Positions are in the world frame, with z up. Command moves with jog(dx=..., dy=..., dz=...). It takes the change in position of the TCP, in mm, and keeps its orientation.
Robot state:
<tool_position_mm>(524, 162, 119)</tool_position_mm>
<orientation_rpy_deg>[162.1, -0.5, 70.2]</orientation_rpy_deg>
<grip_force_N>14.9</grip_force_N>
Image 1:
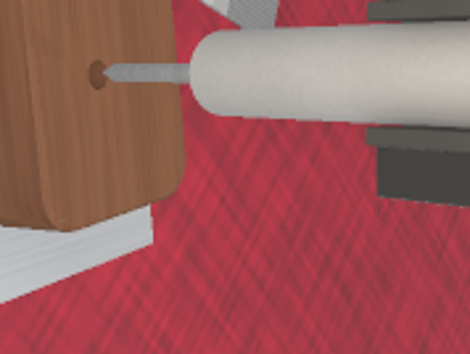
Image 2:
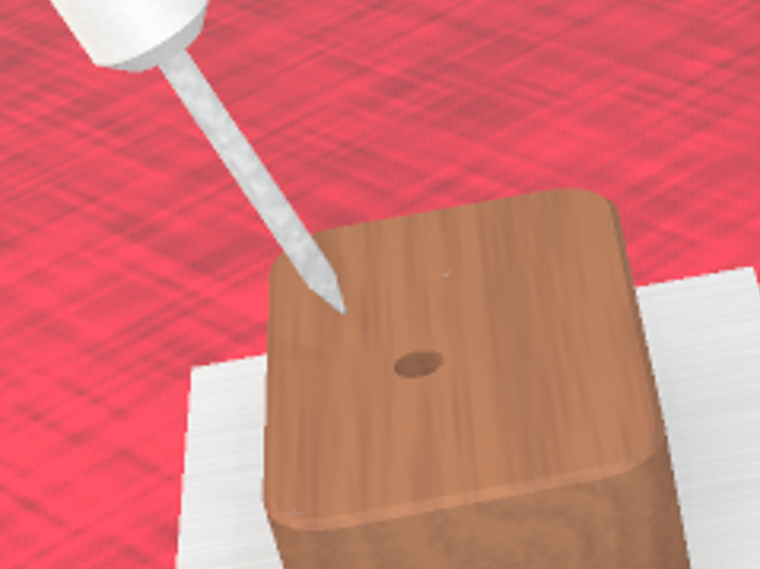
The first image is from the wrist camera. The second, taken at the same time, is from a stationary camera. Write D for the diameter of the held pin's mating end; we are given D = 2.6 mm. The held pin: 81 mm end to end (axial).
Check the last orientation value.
[162.1, -0.5, 70.2]
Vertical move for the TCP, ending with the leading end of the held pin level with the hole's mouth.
jog(dx=0, dy=0, dz=-6)
